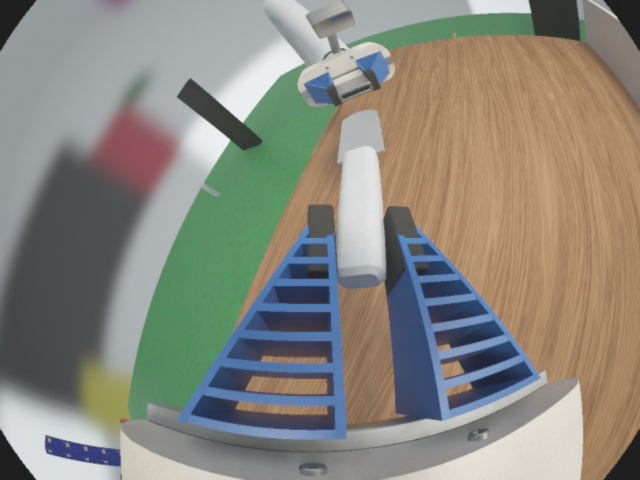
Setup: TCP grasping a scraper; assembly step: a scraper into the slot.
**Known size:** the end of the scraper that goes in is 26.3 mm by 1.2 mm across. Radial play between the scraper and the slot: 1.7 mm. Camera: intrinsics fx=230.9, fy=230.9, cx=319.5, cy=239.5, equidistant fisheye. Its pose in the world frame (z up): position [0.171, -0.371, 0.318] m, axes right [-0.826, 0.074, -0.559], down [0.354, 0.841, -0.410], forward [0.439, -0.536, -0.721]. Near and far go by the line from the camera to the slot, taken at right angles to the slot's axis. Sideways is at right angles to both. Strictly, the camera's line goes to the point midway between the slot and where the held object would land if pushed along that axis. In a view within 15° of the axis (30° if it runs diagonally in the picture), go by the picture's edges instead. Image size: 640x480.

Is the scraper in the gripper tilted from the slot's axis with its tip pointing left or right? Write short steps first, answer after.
Tip at (359, 112)
50 mm back along its center line: (360, 145)
If it were straight, that would be at (372, 142)
The difference has a component of 11.9 px left
At about 1.74 px/mm, that's 11.9 / 1.74 = 6.8 mm
Its tail end leans asin(6.8 / 50) = 8° that way, so its tip points right
So: Right
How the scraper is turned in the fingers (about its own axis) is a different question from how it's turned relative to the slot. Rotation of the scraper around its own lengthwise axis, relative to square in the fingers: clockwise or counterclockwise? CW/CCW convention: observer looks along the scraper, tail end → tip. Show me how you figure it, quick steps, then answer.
Across its tip, its midline runs from (352, 114) to (366, 110)
Square in the fingers, that would run from (352, 111) to (366, 113)
So it's rolled about 27° counterclockwise
So: Counterclockwise
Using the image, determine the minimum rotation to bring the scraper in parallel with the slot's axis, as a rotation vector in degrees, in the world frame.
[-2, -1, 8]
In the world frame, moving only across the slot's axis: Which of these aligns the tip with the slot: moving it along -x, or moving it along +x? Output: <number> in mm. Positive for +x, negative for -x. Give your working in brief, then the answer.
Move right ≈ 4.9 mm, along [-1.00, 0.01, -0.09]
Move farther from the camera ≈ 3.7 mm, along [0.10, 0.12, -0.99]
x: 4.9 × -1.0 + 3.7 × 0.1 = -4.5 mm
So: -4.5
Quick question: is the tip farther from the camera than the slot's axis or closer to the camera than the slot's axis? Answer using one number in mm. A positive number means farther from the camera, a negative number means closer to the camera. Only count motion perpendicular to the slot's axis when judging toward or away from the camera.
-3.7
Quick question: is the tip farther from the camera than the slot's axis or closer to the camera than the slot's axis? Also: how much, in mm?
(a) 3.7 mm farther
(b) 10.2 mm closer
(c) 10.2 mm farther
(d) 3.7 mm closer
d
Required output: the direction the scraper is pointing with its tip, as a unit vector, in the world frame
[-0.13, -0.98, -0.15]
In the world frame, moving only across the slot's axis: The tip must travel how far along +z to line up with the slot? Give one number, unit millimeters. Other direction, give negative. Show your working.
Move right ≈ 4.9 mm, along [-1.00, 0.01, -0.09]
Move farther from the camera ≈ 3.7 mm, along [0.10, 0.12, -0.99]
z: 4.9 × -0.09 + 3.7 × -0.99 = -4.1 mm
So: -4.1
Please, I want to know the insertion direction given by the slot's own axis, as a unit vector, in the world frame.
[0.00, -0.99, -0.12]
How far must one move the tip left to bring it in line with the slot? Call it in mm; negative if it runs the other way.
-4.9
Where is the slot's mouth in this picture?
(356, 92)
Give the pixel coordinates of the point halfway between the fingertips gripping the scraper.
(356, 223)
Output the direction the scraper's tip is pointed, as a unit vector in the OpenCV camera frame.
[0.12, -0.81, 0.58]
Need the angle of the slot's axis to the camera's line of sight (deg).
17
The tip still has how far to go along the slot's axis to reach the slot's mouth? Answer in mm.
Unclear from this far: roughly 42 to 67 mm. A closer look would settle it.
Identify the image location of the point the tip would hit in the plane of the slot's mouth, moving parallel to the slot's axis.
(349, 91)
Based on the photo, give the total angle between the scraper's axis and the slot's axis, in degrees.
8
